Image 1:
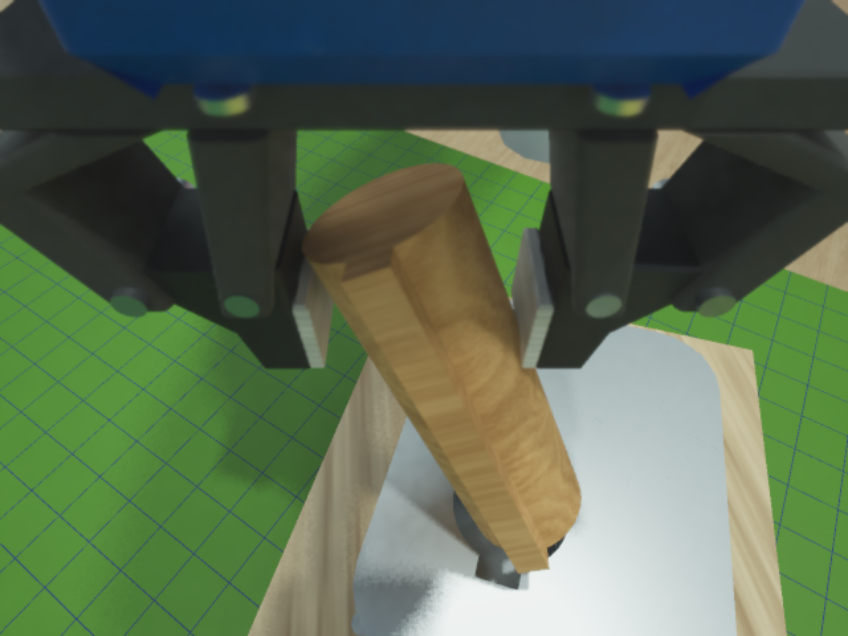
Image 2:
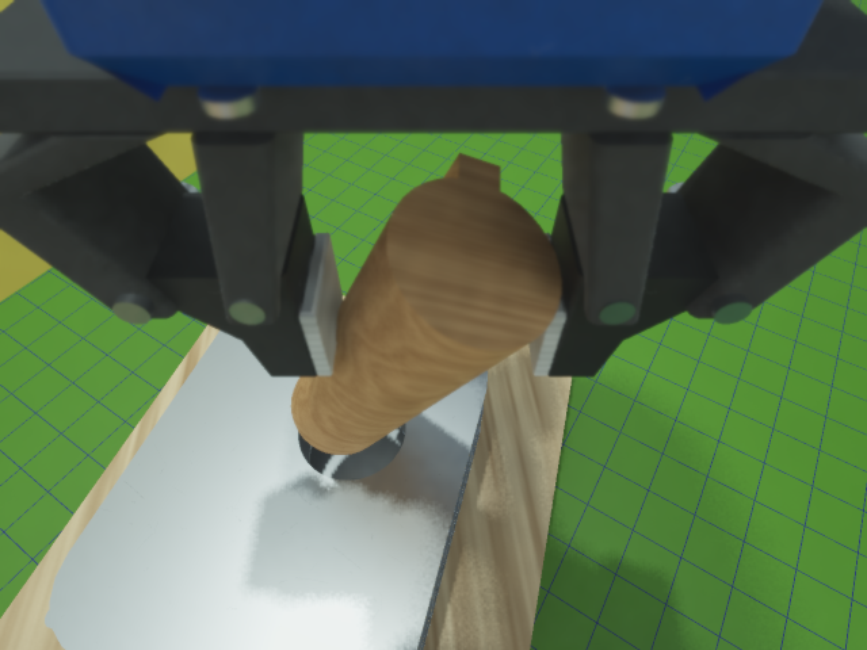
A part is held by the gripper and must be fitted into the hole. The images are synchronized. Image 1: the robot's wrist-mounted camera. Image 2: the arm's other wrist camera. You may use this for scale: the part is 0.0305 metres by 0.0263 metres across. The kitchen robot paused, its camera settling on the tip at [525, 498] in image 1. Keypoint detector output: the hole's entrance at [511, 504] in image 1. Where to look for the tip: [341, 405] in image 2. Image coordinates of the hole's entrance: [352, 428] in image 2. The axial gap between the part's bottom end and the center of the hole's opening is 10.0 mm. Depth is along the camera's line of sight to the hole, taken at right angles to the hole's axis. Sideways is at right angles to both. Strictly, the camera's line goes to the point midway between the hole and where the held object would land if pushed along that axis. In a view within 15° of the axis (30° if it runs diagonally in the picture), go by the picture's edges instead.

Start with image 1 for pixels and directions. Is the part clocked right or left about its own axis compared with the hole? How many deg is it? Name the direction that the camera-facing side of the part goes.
16° right

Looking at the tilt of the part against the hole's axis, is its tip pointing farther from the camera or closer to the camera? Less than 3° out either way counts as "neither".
neither

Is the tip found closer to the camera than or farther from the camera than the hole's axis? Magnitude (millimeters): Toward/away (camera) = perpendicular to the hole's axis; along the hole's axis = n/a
1 mm closer

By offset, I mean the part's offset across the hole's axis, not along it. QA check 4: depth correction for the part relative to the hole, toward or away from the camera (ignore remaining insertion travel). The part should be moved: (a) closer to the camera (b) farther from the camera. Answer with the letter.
b

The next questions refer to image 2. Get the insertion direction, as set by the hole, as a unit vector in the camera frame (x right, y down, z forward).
[0.00, 0.61, 0.79]

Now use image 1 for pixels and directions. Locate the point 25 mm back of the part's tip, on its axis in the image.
[493, 435]

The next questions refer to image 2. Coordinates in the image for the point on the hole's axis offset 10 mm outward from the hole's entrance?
[347, 411]

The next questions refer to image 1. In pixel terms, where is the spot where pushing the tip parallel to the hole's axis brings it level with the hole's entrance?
[519, 511]

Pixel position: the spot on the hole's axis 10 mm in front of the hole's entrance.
[516, 490]

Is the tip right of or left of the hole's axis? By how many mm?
3 mm right

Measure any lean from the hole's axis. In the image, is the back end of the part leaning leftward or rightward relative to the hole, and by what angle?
Leftward, 26°

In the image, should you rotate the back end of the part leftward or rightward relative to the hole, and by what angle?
Rightward, 26°

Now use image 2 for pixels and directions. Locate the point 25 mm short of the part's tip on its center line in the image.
[366, 378]

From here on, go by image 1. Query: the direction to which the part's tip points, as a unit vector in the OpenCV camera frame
[0.38, 0.73, 0.57]

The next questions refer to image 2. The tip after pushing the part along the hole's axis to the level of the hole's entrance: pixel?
[346, 422]
